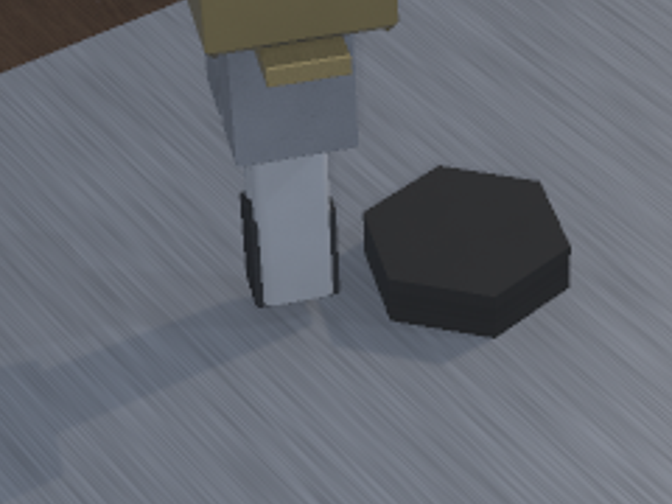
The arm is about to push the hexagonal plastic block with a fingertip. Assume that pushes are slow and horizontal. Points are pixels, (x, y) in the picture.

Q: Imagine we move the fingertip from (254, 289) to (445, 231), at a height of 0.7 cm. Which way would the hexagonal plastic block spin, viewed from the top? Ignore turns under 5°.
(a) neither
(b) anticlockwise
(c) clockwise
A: c
